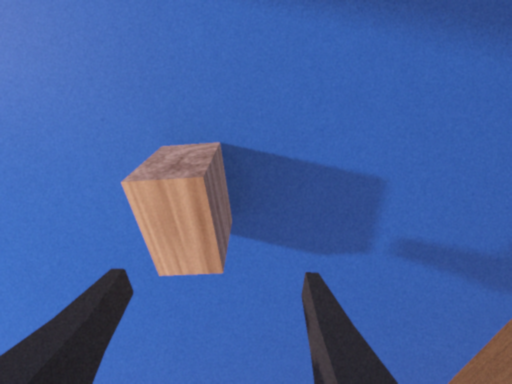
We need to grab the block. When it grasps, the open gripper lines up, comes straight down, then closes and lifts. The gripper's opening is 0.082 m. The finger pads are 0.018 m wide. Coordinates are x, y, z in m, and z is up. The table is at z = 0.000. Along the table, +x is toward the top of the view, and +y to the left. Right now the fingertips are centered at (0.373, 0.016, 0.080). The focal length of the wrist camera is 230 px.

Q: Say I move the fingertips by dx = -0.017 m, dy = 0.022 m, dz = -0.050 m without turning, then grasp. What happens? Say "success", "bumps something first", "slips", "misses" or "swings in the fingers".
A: success

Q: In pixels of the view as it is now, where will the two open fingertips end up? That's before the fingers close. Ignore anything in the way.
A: (139, 237) and (257, 239)
